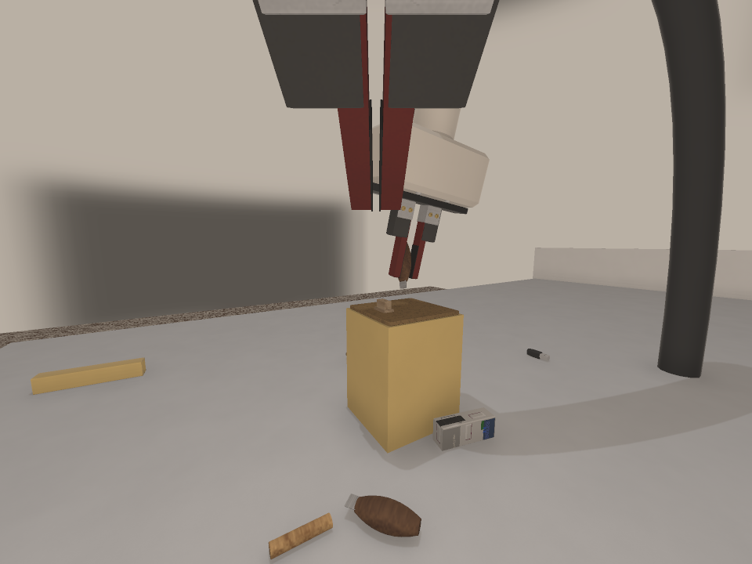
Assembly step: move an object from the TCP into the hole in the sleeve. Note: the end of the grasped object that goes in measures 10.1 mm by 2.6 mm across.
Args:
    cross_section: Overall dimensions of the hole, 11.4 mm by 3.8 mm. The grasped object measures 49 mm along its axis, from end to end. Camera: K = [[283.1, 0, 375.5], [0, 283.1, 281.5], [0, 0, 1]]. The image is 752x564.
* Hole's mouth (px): (383,300)
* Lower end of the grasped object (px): (403,288)
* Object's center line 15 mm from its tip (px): (403,273)
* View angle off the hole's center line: 79°
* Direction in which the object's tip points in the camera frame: [0.01, 0.99, -0.14]
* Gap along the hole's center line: 10.1 mm
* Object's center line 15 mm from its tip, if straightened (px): (403,273)
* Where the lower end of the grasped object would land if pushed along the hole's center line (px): (403,298)
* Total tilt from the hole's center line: 16°
